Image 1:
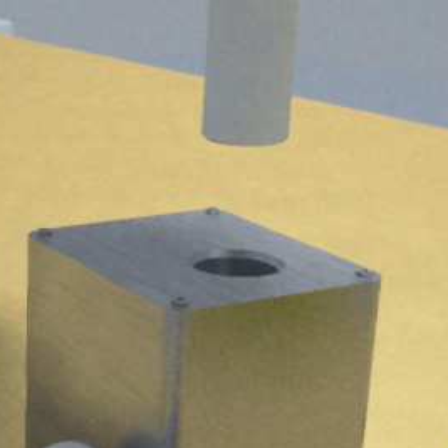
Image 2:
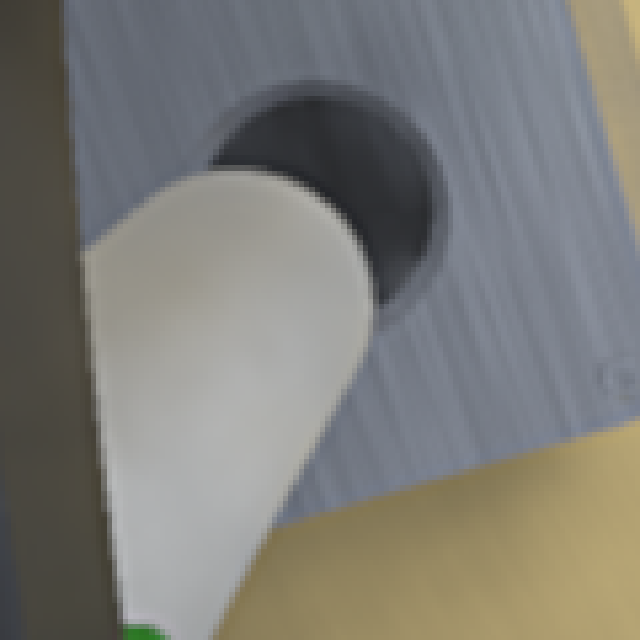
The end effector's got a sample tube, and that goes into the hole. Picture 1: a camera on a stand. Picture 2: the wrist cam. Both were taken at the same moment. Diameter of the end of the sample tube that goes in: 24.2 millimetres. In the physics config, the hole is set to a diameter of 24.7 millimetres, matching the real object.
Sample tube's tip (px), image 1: (244, 138)
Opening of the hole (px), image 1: (235, 262)
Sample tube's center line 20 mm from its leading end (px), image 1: (249, 65)
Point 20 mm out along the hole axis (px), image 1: (240, 194)
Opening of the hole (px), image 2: (312, 216)
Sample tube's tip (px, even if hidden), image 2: (236, 304)
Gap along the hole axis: 35.9 mm
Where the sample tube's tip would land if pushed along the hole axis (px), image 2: (312, 216)
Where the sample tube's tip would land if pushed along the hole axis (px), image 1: (235, 262)
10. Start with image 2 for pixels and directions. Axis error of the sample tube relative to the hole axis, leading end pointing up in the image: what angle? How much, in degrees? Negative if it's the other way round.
0
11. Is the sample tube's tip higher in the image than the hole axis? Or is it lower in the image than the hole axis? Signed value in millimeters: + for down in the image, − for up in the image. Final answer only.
0.0
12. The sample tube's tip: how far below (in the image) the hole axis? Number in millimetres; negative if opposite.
0.0
